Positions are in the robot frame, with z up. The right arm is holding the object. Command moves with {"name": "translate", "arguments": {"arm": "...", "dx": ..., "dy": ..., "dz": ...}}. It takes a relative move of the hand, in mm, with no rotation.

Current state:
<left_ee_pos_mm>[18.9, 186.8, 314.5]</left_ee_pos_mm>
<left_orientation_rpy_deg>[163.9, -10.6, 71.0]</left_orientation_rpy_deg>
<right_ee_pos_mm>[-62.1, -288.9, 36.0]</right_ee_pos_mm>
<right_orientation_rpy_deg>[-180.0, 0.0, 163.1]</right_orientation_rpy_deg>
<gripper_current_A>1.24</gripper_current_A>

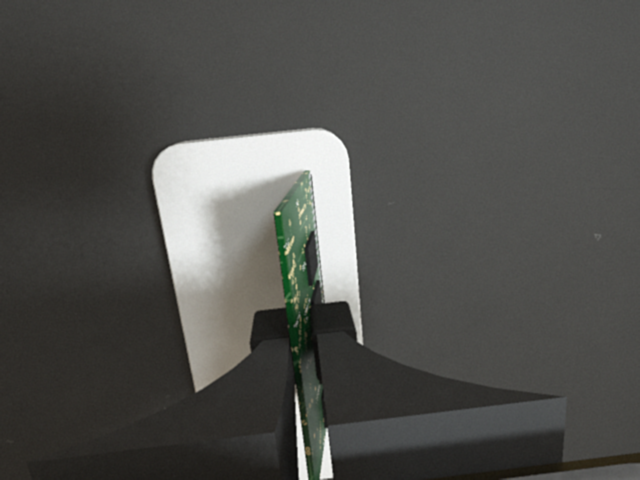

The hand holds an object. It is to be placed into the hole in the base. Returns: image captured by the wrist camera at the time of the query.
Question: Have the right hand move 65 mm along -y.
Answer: {"name": "translate", "arguments": {"arm": "right", "dx": 0.0, "dy": -65.0, "dz": 0.0}}
